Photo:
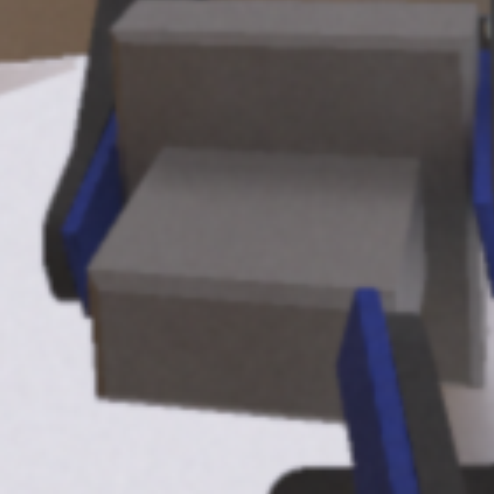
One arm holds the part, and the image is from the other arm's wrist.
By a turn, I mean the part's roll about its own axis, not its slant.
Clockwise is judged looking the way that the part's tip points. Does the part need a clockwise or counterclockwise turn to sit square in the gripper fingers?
Clockwise
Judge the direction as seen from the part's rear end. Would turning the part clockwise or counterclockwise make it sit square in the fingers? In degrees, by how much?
Clockwise, 7.6°
